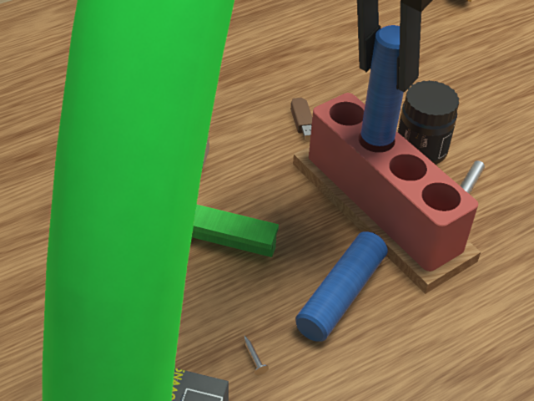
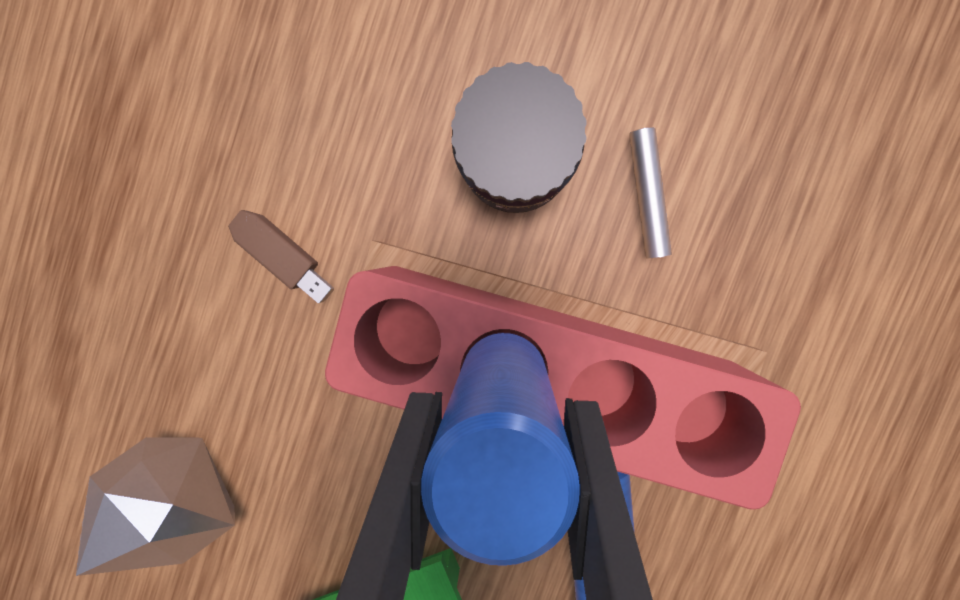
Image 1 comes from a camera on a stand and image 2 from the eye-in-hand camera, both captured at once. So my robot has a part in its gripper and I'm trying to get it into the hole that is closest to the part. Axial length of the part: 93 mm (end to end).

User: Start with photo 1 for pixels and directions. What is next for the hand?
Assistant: It's lined up and straight, so guide it straight in.
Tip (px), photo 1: x=377, y=135
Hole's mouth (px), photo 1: x=376, y=139
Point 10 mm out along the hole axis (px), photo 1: x=378, y=129
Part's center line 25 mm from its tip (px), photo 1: x=382, y=110
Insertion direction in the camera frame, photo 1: [-0.03, 0.68, 0.73]
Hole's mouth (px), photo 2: x=504, y=372
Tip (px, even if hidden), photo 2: x=504, y=373
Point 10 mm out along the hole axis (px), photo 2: x=503, y=379
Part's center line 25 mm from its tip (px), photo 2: x=503, y=392
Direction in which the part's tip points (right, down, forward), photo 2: [0.05, -0.09, 1.00]
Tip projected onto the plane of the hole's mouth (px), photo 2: x=504, y=371
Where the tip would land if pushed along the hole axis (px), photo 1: x=377, y=139

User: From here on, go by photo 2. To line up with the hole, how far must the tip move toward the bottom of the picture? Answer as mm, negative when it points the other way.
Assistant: 0.5

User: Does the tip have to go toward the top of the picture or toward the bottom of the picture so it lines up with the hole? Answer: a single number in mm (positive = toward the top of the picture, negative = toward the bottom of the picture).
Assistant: -0.5
